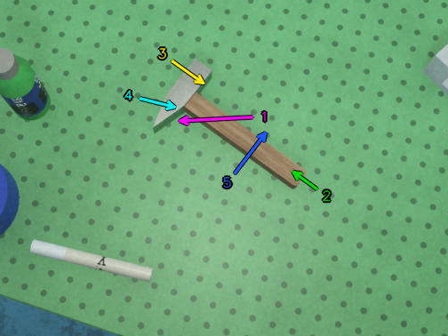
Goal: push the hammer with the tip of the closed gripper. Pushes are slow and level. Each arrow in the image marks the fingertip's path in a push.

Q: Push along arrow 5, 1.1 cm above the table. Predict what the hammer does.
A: It slides, and turns counterclockwise by about 20° (seen from above).
